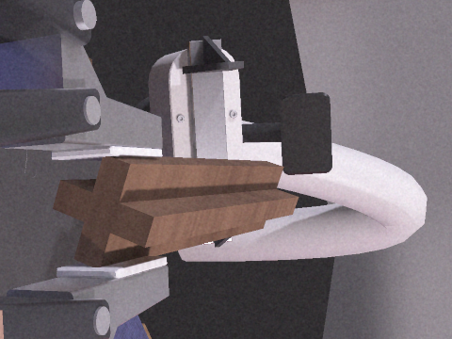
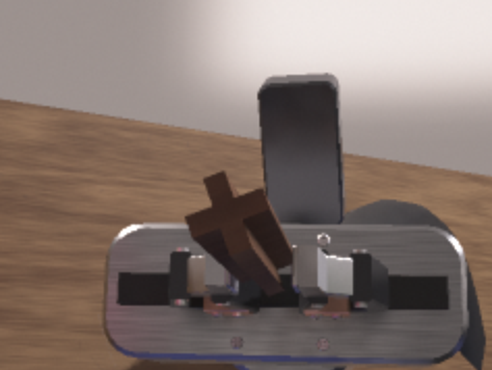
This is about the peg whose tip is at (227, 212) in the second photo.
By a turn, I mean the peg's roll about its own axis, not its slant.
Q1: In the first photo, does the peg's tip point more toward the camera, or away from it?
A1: away
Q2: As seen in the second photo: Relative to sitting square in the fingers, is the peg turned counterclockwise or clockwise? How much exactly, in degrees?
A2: counterclockwise, 21°
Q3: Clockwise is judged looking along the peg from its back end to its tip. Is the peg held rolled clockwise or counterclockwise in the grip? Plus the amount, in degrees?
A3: clockwise, 21°
